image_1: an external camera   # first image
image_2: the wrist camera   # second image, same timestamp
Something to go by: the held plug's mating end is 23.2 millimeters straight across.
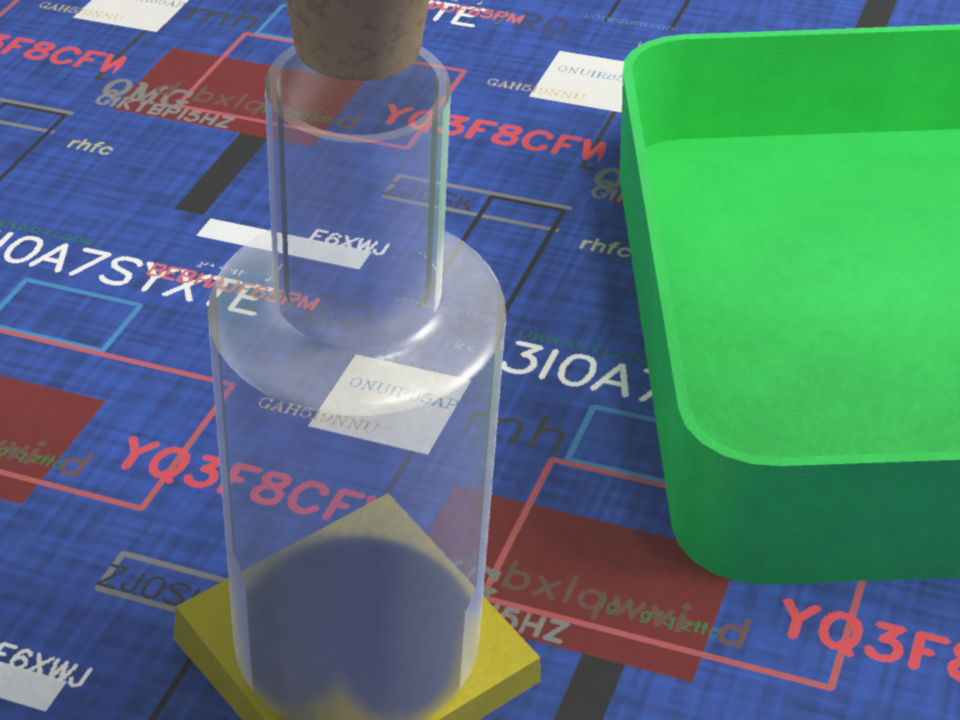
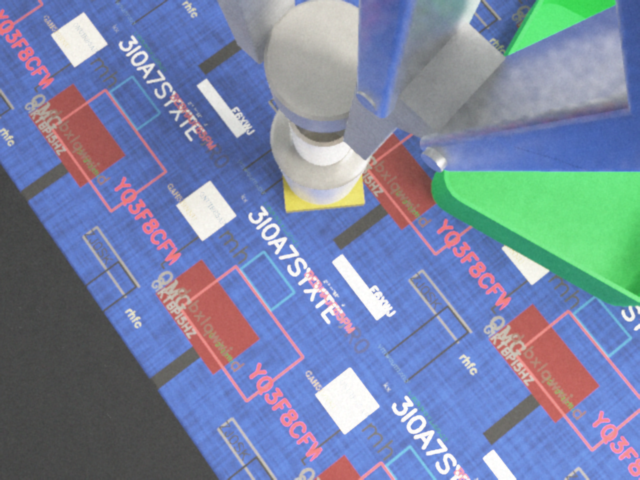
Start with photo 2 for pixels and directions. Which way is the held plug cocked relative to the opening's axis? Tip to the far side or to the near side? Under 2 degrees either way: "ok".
ok
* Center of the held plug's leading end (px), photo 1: [357, 43]
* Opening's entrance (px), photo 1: [358, 84]
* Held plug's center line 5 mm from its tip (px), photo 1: [357, 13]
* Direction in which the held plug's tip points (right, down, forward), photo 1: [-0.05, 0.70, 0.71]
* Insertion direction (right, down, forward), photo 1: [-0.05, 0.70, 0.71]
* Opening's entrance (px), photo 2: [323, 110]
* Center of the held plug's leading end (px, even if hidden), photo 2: [323, 104]
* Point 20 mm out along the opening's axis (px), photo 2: [324, 92]
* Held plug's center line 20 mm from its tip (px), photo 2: [324, 85]
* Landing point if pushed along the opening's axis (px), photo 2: [323, 110]
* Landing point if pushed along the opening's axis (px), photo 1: [357, 84]
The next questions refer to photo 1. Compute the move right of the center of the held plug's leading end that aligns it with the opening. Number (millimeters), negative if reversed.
0
